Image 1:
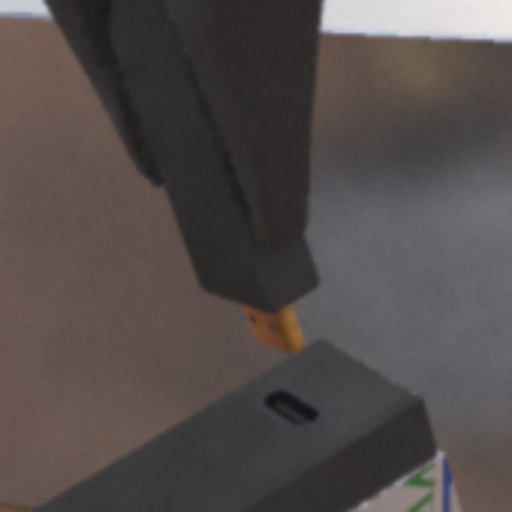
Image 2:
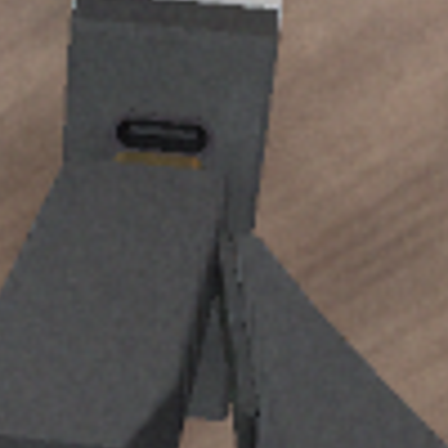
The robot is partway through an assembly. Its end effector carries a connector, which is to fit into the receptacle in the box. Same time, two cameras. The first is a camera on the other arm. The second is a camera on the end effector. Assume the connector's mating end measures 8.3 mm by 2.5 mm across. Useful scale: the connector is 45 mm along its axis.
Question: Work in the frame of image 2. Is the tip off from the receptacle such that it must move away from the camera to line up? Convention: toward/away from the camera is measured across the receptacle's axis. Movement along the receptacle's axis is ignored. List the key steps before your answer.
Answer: Image 2: tip at (158, 164), receptacle at (162, 135)
Image 1: tip at (280, 342), receptacle at (291, 408)
Let g be the gap along the axis, d the offset away from image 2's camera, and s the offset to the right in image 2
s ≈ 0.0 mm
In image 2 it looks 2.7 mm out along the axis: 0.43 g + 0.9 d = 2.7
In image 1 it looks 7.2 mm out along the axis: 0.84 g - 0.22 d - 0.5 s = 7.2
Solving: g = 8.3 mm, d = -1.0 mm
=> yes

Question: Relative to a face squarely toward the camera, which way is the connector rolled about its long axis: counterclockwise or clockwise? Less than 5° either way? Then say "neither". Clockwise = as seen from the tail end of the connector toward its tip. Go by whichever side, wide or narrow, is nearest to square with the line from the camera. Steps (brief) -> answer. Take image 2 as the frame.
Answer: Across its tip, its midline runs from (114, 161) to (202, 168)
Square to the camera, that would run from (116, 149) to (200, 179)
So it's rolled about 16° counterclockwise
=> counterclockwise

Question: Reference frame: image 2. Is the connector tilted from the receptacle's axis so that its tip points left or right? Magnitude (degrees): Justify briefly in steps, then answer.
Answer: Tip at (158, 164)
30 mm back along its center line: (95, 344)
If it were straight, that would be at (136, 350)
The difference has a component of 42.1 px left
At about 13.7 px/mm, that's 42.1 / 13.7 = 3.1 mm
Its tail end leans asin(3.1 / 30) = 6° that way, so its tip points right
=> 6° right

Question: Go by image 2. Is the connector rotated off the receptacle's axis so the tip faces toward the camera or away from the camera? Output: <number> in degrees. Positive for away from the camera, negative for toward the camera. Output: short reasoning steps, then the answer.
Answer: Tip at (158, 164)
30 mm back along its center line: (95, 344)
If it were straight, that would be at (136, 350)
The difference has a component of 0.2 px toward the camera
At about 11.25 px/mm, that's 0.2 / 11.25 = 0.0 mm
Its tail end leans asin(0.0 / 30) = 0° that way
=> 0

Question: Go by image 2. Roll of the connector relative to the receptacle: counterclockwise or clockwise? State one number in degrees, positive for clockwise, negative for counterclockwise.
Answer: -4
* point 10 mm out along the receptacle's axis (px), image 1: (268, 334)
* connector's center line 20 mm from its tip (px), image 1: (224, 184)
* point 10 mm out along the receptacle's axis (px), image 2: (156, 183)
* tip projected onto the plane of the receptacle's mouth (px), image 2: (163, 126)
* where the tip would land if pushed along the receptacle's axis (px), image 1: (298, 403)
